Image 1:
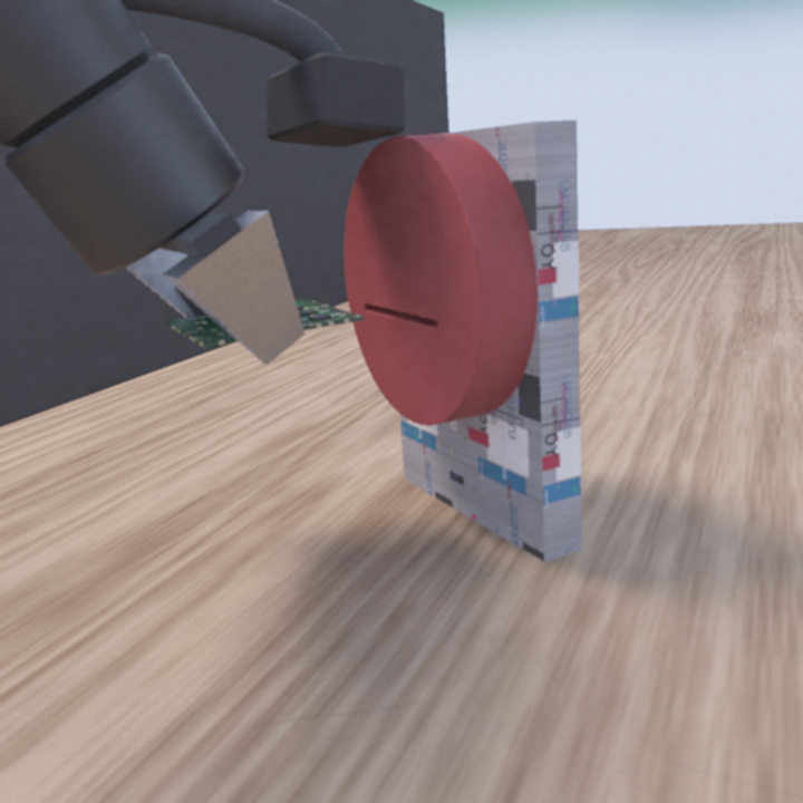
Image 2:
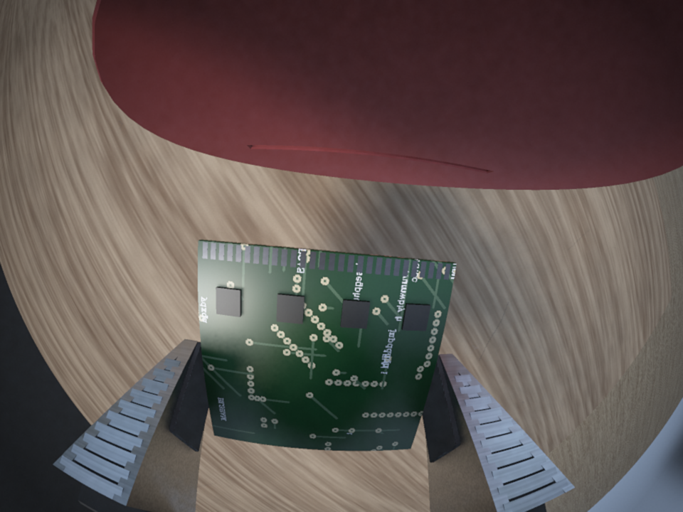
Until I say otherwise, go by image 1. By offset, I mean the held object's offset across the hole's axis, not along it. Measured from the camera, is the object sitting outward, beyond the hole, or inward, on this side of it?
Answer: Outward
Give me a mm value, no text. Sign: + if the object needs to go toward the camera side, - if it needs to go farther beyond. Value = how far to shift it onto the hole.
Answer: 9.0
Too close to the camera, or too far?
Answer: Too far.
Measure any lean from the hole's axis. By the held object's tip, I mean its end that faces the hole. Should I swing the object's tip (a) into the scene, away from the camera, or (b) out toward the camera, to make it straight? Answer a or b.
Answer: a
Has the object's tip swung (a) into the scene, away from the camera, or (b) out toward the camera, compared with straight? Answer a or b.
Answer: b
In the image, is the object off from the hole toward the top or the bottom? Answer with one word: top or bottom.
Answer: top
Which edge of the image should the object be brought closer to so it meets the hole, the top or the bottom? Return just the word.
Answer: bottom
